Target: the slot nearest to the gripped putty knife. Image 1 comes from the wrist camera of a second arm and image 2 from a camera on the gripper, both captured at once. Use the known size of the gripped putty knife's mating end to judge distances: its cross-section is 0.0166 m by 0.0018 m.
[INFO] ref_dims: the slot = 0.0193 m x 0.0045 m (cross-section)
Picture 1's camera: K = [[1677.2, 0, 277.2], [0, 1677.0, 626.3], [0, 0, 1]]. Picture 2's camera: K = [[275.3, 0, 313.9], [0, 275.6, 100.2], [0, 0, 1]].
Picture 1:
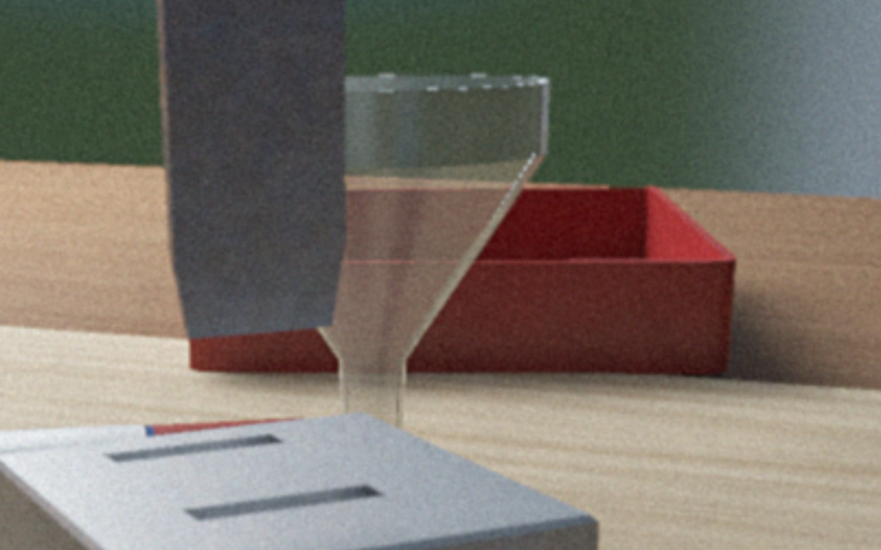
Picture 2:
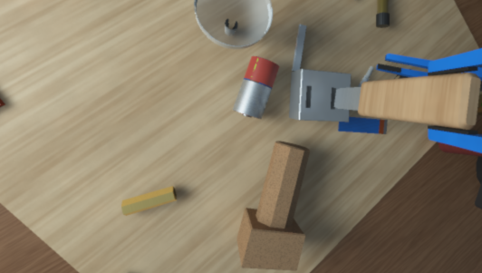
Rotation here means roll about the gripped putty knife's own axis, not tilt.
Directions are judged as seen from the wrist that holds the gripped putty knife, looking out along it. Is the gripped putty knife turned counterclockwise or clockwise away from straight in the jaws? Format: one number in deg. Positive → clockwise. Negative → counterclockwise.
8

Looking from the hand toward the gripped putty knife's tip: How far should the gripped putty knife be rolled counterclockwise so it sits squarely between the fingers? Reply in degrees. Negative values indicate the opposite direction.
8

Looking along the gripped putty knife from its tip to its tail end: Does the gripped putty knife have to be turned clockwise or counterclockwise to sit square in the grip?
Clockwise

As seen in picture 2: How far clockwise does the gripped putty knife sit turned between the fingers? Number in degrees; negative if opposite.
8
